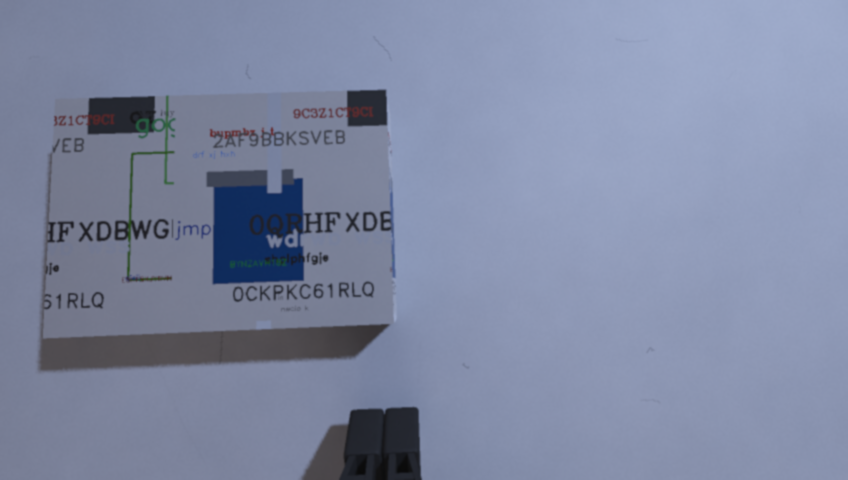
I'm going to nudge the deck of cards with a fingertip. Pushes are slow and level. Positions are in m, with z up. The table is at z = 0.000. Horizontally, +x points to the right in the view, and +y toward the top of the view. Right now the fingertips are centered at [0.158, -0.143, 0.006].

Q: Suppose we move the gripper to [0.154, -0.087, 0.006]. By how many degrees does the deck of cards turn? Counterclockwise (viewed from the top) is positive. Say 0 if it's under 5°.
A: 25

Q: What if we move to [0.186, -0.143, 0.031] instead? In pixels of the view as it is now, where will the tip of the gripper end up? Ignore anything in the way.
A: [496, 465]
